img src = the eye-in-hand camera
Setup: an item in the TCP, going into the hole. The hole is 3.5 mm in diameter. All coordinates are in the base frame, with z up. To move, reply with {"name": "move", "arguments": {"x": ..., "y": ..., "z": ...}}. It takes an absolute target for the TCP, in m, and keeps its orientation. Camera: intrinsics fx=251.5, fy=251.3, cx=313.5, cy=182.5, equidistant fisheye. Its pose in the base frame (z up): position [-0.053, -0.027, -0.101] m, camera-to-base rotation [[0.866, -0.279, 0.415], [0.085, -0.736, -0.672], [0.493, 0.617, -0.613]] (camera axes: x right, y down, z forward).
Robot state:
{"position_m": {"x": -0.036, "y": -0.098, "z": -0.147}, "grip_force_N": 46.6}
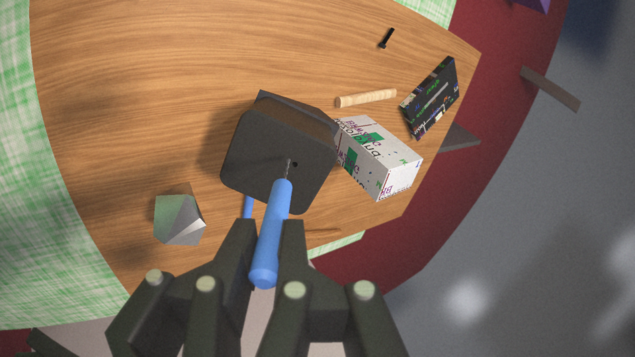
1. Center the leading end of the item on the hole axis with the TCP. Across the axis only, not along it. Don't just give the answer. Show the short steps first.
Now at {"x": -0.036, "y": -0.098, "z": -0.147}
Move by {"x": 0.002, "y": -0.005, "z": 0.003}
x: -0.036 + 0.002 = -0.034
y: -0.098 - 0.005 = -0.103
z: -0.147 + 0.003 = -0.144
Answer: {"name": "move", "arguments": {"x": -0.034, "y": -0.103, "z": -0.144}}
